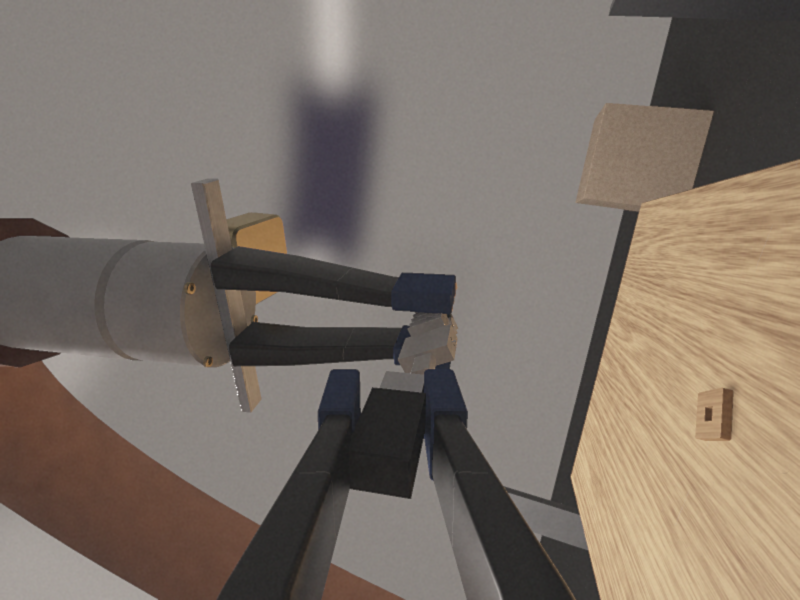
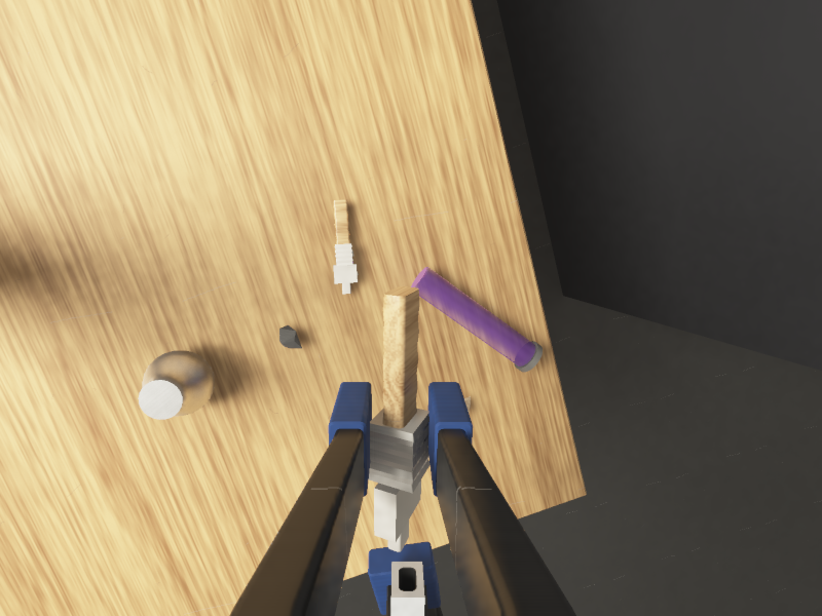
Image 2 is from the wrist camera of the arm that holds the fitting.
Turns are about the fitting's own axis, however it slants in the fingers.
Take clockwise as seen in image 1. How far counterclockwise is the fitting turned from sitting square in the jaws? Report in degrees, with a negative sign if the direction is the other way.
24
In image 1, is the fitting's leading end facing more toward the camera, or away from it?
Toward
